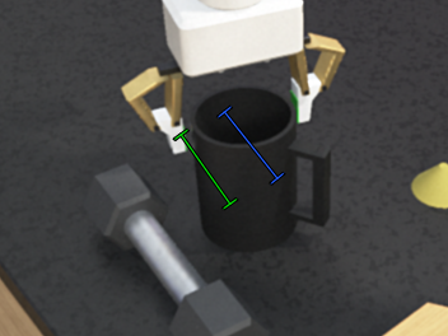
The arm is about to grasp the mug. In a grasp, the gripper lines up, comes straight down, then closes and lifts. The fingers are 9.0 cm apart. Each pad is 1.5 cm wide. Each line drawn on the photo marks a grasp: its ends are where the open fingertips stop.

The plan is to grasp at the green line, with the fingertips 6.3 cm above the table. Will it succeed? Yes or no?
No
